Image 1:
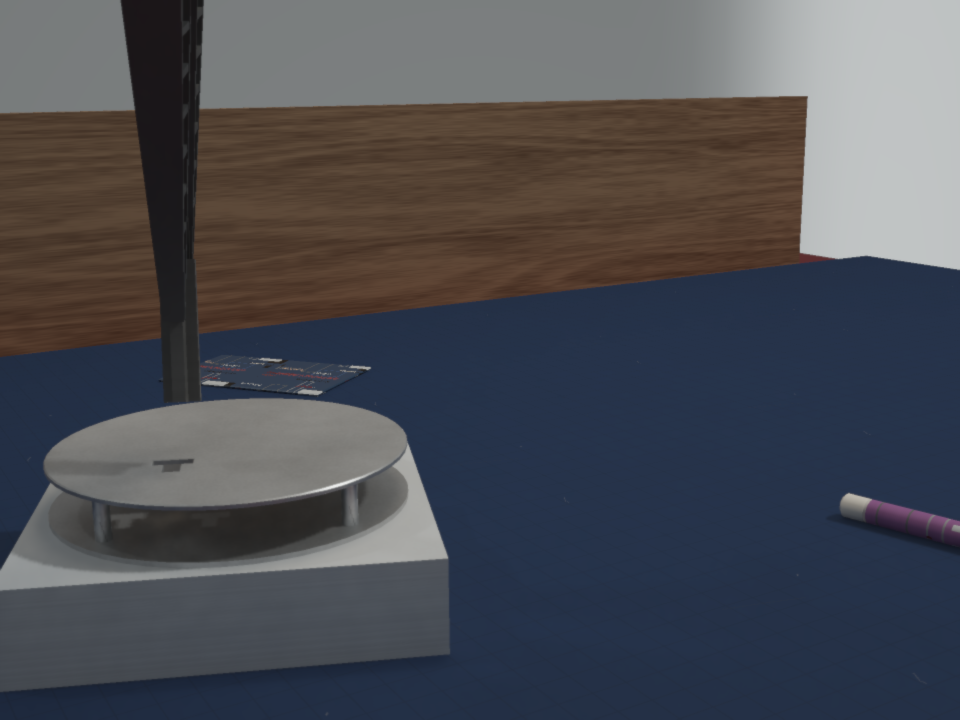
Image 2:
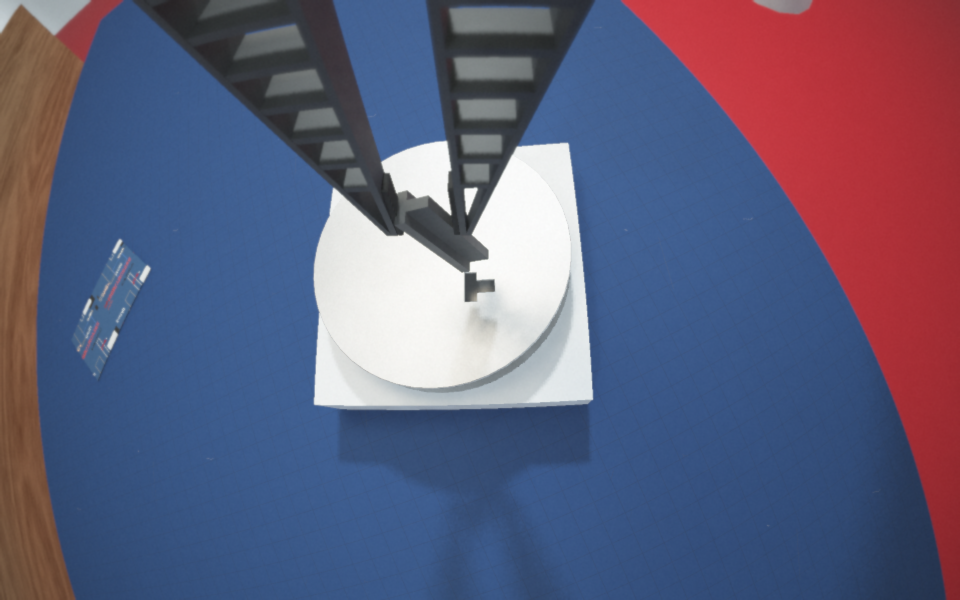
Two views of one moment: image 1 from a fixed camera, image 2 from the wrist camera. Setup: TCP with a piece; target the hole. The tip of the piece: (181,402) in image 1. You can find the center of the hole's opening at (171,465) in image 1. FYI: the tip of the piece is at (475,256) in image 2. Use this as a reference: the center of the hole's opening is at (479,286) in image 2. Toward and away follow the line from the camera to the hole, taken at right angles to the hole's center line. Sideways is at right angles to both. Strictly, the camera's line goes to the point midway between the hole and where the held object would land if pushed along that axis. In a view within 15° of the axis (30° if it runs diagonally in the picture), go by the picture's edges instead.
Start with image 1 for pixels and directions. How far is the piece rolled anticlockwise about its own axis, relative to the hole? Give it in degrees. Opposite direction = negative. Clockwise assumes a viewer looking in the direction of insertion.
-1
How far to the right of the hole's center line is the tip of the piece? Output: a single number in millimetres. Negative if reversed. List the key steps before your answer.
Lower end at (181,402), hole at (171,465)
Gap along the axis ≈ 20.4 mm
Pushed straight in, it lands at (185,466)
Its miss has a component of 13.9 px to the right
Scale that way ≈ 3.37 px/mm
Offset = 13.9 / 3.37 = 4.1 mm
So: 4.1
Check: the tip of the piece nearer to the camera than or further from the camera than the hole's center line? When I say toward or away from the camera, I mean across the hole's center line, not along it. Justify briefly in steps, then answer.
Image 1: lower end at (181,402), hole at (171,465)
Image 2: lower end at (475,256), hole at (479,286)
Let g be the gap along the axis, d the offset away from image 1's camera, and s the offset to the right in image 1
s ≈ 4.1 mm
In image 1 it looks 18.7 mm out along the axis: 0.95 g + 0.3 d = 18.7
In image 2 it looks 3.5 mm across the axis (right is positive): -0.95 d + 0.33 s = 3.5
Solving: g = 20.4 mm, d = -2.3 mm
So: Nearer
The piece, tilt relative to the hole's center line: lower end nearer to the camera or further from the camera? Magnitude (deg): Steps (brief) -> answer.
If it were straight, the piece would be seen about 75° from end-on
It's seen about 90° from end-on
Its top leans 90 - 75 = 15° further from the camera, so its lower end points nearer to the camera
So: Nearer, 15°
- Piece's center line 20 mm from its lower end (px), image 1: (178,335)
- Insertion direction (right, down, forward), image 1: [0.01, 0.97, 0.23]
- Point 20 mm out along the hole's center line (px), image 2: (470,268)
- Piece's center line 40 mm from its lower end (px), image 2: (417,209)
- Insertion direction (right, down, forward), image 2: [0.16, 0.29, 0.94]
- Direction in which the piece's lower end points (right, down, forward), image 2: [0.41, 0.26, 0.87]
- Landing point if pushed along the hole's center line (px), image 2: (483,275)
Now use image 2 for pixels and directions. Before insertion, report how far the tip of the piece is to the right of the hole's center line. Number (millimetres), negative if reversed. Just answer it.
3.4
